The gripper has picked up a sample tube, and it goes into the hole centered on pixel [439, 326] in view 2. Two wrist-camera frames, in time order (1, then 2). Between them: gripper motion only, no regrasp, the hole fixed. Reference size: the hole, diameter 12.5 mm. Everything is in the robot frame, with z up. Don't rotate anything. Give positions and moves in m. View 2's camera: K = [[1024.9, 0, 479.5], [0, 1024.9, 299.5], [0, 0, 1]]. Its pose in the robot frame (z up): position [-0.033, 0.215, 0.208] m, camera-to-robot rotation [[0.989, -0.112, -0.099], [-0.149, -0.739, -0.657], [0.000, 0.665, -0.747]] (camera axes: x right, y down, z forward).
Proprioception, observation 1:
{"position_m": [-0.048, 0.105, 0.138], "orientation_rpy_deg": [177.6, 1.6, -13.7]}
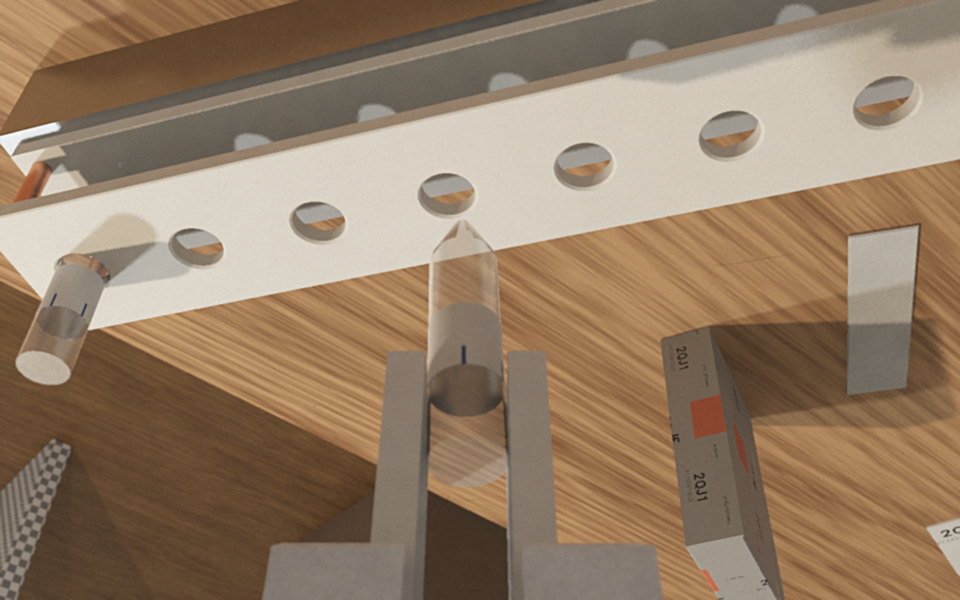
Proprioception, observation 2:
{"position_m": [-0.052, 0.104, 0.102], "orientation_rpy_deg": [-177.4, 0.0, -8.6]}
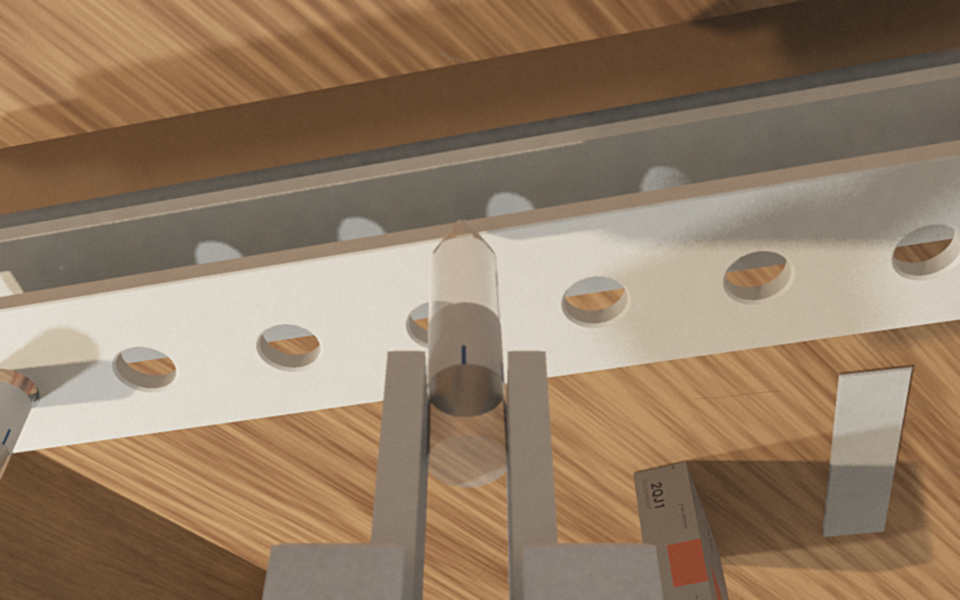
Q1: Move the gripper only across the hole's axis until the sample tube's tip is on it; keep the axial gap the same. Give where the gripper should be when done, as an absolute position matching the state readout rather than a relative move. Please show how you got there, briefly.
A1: Now at [-0.052, 0.104, 0.102]
Move by [-0.009, -0.025, 0.000]
x: -0.052 - 0.009 = -0.061
y: 0.104 - 0.025 = 0.079
z: 0.102 + 0.000 = 0.102
Answer: [-0.061, 0.079, 0.102]
